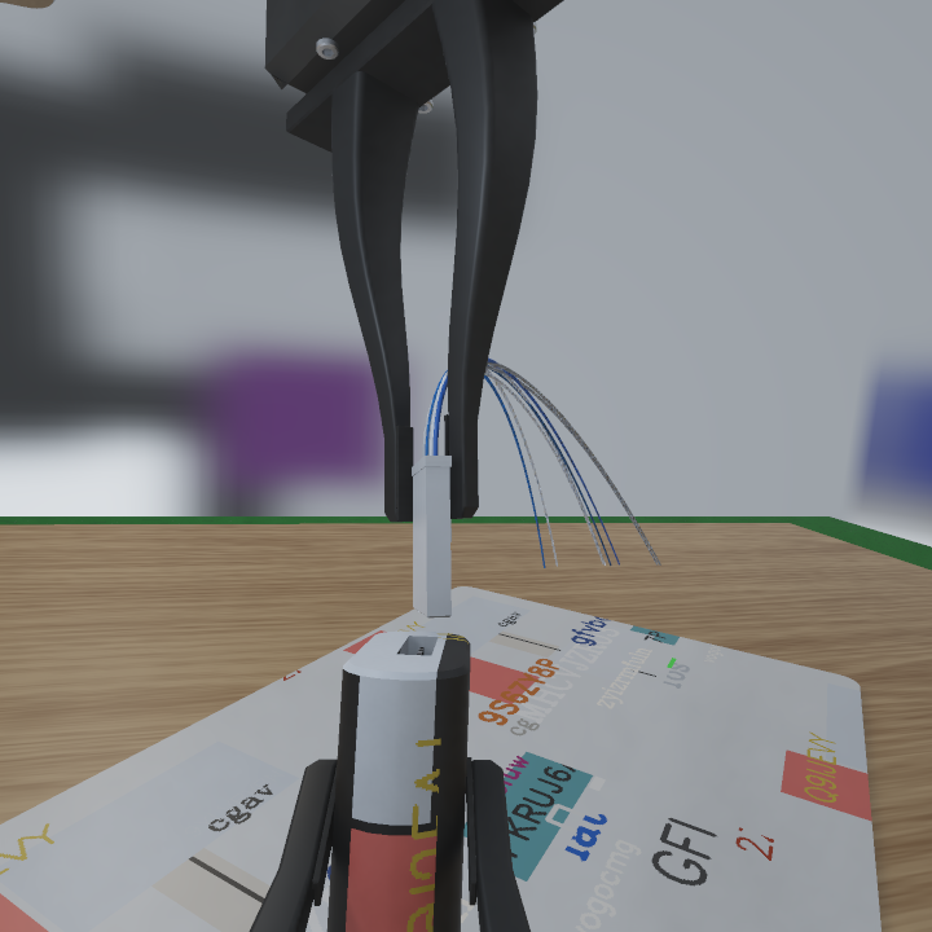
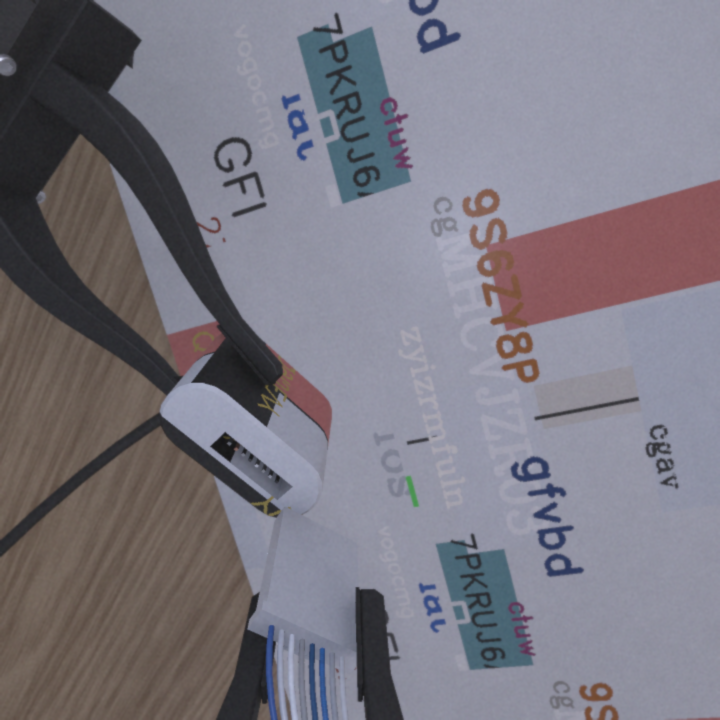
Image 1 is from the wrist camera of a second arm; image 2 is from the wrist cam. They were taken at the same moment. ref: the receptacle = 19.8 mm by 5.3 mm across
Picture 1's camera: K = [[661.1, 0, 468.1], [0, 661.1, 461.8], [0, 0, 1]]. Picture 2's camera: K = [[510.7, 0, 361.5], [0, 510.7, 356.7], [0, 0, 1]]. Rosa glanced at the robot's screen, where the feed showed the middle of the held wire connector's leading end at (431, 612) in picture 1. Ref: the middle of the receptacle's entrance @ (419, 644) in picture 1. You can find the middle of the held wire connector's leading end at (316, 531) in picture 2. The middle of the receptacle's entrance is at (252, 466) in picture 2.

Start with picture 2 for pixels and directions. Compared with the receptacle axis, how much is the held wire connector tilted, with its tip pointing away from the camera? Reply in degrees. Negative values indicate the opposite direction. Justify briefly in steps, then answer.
Tip at (316, 531)
20 mm back along its center line: (310, 600)
If it were straight, that would be at (306, 603)
The difference has a component of 3.7 px towards the camera
At about 4.0 px/mm, that's 3.7 / 4.0 = 0.9 mm
Its rear end leans asin(0.9 / 20) = 3° that way, so its tip points away from the camera
=> 3
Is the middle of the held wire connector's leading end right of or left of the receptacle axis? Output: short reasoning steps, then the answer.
Tip at (316, 531), receptacle at (252, 466)
Gap along the axis ≈ 3.1 mm
Pushed straight in, it lands at (317, 522)
Its miss has a component of 76.6 px right
Scale that way ≈ 4.43 px/mm
Offset = 76.6 / 4.43 = 17.3 mm
=> Right
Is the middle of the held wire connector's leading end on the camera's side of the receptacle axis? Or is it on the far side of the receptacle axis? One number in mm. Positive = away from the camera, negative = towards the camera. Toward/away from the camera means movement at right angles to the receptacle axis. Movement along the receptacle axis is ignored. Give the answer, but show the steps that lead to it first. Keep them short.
Picture 2: tip at (316, 531), receptacle at (252, 466)
Picture 1: tip at (431, 612), receptacle at (419, 644)
Let g be the gap along the axis, d the offset away from picture 2's camera, and s the offset to the right in picture 2
s ≈ 17.3 mm
In picture 2 it looks 8.9 mm out along the axis: 0.58 g + 0.81 d - 0.1 s = 8.9
In picture 1 it looks 6.1 mm out along the axis: 0.99 g + 0.07 d + 0.13 s = 6.1
Solving: g = 3.1 mm, d = 10.9 mm
=> 10.9
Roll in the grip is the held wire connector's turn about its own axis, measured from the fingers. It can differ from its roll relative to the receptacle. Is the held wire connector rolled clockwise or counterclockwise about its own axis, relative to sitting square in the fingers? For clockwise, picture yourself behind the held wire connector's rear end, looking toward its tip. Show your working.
Across its tip, its midline runs from (279, 512) to (351, 548)
Square in the fingers, that would run from (274, 531) to (358, 530)
So it's rolled about 32° clockwise
=> Clockwise
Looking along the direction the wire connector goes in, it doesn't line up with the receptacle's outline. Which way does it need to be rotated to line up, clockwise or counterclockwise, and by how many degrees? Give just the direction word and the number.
clockwise 13
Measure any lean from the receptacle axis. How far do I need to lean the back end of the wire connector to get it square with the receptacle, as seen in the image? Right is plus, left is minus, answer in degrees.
-2°
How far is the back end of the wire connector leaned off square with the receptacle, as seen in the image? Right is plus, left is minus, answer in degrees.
2°
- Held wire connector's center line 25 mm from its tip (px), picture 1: (429, 484)
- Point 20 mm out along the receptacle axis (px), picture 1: (424, 521)
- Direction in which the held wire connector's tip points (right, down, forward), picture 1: [0.02, 0.99, -0.12]
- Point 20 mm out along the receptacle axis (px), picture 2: (229, 528)
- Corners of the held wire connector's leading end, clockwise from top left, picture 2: (284, 505), (357, 542), (346, 555), (274, 520)
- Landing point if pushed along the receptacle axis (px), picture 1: (430, 628)
